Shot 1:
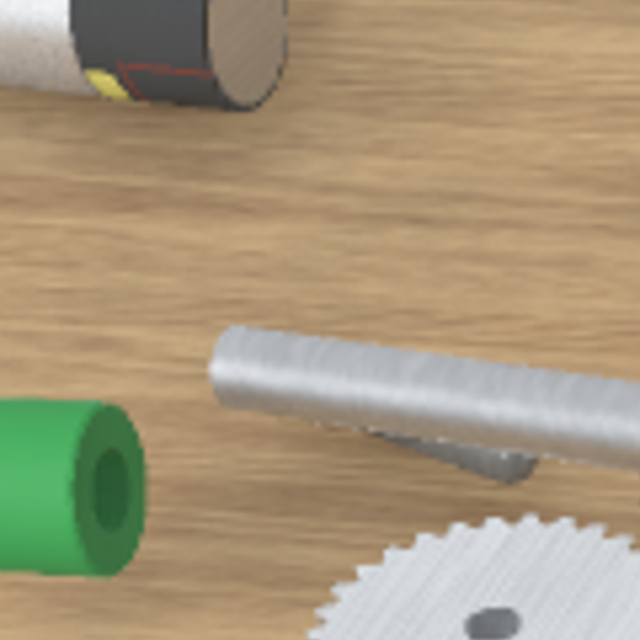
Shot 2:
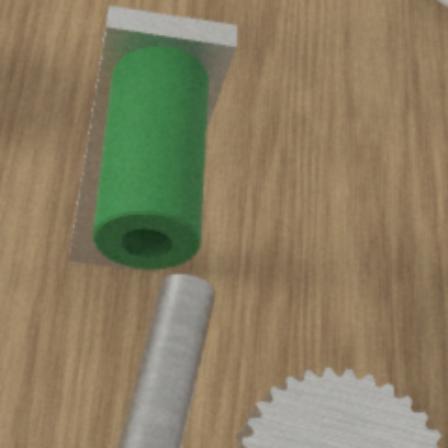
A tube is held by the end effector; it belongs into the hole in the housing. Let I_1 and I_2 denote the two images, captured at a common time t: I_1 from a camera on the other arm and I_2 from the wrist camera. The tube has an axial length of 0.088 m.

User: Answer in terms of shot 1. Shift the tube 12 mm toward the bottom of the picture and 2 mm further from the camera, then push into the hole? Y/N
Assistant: No. Tilt the tube's back end 5° toward the top of the picture and 8° further from the camera, pivoting on its tip. Then make that move, and push it straight in.
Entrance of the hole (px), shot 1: [111, 490]
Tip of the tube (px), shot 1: [233, 367]
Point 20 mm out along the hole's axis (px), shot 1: [309, 501]
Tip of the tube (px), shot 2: [187, 290]
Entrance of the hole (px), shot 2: [146, 243]
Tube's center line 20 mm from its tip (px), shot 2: [154, 426]
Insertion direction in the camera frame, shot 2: [0.11, -0.89, 0.45]
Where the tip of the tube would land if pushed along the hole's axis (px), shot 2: [192, 207]
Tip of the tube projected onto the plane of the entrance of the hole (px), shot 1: [100, 361]
